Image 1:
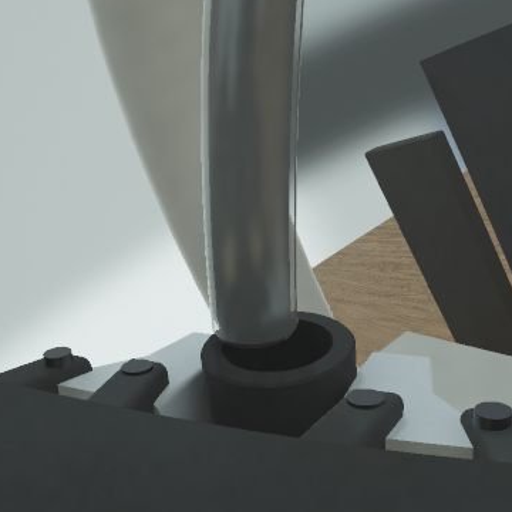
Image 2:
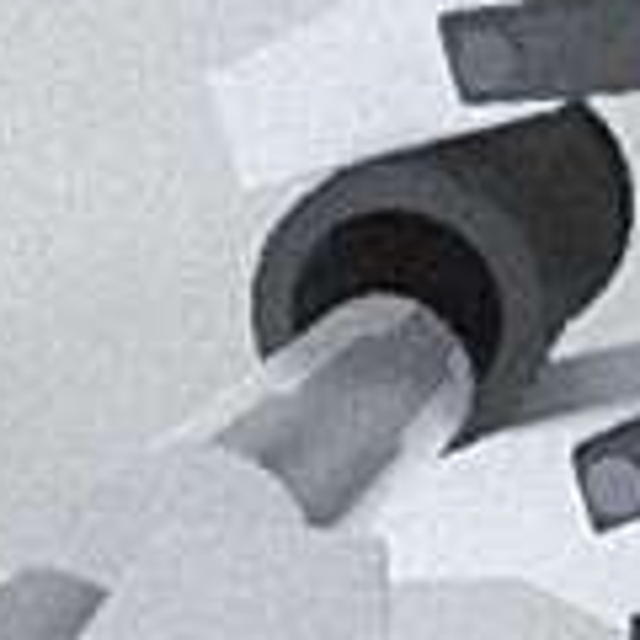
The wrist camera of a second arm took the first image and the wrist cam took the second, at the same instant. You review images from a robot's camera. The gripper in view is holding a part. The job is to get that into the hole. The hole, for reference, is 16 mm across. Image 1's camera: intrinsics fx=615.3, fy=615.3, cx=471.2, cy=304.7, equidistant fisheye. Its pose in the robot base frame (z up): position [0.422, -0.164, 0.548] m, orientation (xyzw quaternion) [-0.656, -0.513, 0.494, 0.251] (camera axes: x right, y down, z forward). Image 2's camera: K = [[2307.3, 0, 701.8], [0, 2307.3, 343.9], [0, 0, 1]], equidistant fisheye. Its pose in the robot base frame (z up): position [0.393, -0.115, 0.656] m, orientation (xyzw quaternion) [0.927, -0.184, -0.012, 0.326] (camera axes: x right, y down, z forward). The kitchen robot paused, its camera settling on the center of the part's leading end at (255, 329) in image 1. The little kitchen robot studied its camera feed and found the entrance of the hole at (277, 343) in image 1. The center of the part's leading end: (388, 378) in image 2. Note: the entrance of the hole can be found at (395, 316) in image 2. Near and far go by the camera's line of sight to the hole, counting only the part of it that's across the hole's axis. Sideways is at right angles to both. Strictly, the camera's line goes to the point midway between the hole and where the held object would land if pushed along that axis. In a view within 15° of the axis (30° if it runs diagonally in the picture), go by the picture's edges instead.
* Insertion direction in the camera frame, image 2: [0.08, -0.24, 0.97]
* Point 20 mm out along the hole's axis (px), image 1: (266, 204)
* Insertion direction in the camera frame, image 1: [-0.05, 0.91, 0.41]
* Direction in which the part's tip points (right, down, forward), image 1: [-0.10, 0.90, 0.42]
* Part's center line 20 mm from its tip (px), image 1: (249, 194)
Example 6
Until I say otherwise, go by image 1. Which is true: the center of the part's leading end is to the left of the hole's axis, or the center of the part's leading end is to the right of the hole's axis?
Left
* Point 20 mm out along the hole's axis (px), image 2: (331, 388)
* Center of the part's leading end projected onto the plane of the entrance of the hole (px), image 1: (255, 334)
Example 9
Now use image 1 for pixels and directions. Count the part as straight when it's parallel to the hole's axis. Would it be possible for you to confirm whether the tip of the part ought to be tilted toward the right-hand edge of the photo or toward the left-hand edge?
It ought to be tilted toward the right-hand edge.
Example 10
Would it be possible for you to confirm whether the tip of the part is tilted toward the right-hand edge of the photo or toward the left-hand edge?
It is tilted toward the left-hand edge.
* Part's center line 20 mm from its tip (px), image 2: (321, 442)
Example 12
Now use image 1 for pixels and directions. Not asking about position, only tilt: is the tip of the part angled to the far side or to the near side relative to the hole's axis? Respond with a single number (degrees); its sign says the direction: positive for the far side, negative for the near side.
1.7
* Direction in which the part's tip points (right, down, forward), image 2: [0.09, -0.19, 0.98]
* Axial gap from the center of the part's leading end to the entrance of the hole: 0.9 mm
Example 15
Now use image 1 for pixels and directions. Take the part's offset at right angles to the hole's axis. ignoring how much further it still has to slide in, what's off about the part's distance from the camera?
it's too far
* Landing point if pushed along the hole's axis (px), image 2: (391, 375)
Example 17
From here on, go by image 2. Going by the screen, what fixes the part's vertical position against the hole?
Bring it higher
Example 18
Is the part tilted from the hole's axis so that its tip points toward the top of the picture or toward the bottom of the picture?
Down
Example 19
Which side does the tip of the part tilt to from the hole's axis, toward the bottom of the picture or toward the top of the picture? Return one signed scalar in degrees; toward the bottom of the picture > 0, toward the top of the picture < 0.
3.0
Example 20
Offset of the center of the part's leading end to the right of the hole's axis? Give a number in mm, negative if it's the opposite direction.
-0.5
